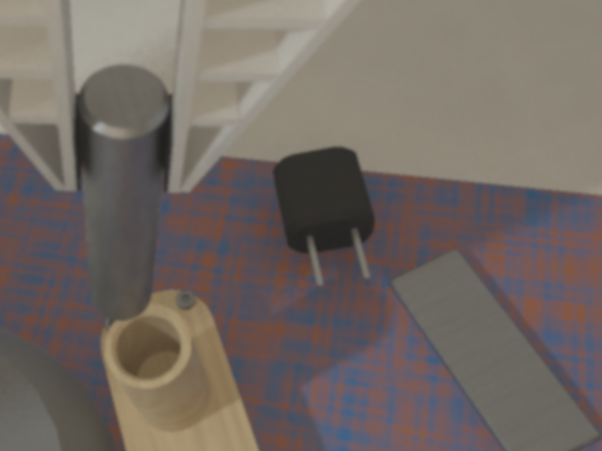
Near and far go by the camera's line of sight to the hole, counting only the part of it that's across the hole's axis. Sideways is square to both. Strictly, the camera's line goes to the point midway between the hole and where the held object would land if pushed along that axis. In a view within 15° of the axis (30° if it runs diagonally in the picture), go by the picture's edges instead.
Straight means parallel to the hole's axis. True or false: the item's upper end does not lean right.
false

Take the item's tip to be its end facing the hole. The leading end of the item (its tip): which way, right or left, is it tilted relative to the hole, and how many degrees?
Left, 10.7°

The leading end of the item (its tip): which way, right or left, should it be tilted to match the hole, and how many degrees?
Right, 10.7°

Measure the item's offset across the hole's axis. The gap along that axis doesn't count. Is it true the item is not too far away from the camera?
No

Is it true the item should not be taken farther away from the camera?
Yes

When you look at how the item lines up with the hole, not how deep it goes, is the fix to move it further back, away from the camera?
No

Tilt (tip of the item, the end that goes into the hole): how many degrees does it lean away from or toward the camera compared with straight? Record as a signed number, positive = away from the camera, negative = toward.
7.2°

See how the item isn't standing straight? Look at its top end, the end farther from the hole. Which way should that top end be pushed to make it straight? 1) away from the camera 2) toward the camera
1

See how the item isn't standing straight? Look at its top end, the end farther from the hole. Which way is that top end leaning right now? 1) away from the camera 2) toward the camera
2
